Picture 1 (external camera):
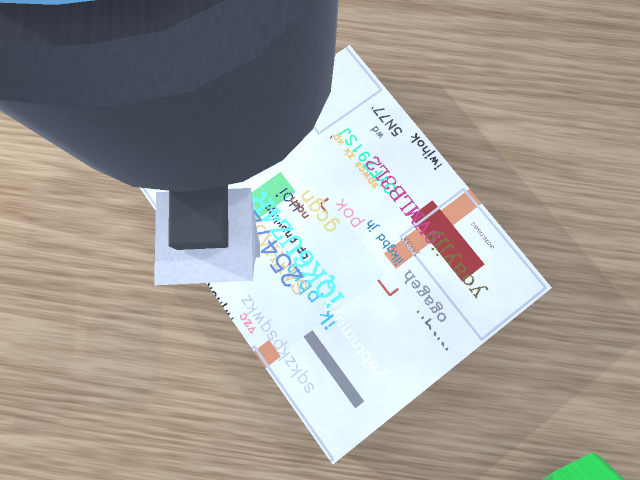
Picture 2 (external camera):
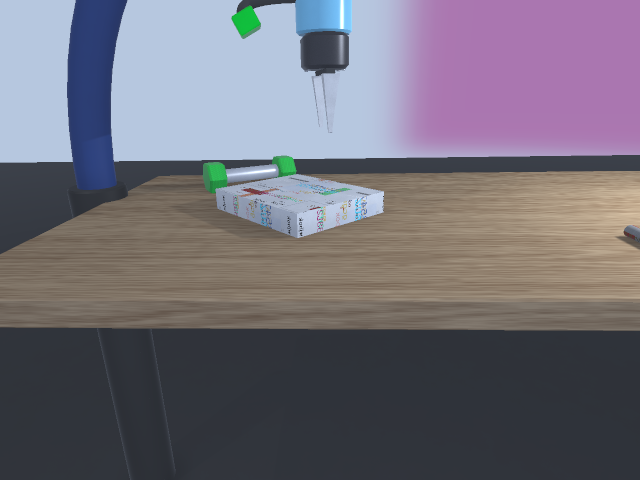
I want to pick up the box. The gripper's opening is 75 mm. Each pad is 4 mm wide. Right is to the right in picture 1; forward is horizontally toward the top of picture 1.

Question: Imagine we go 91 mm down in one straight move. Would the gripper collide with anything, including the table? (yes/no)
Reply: yes
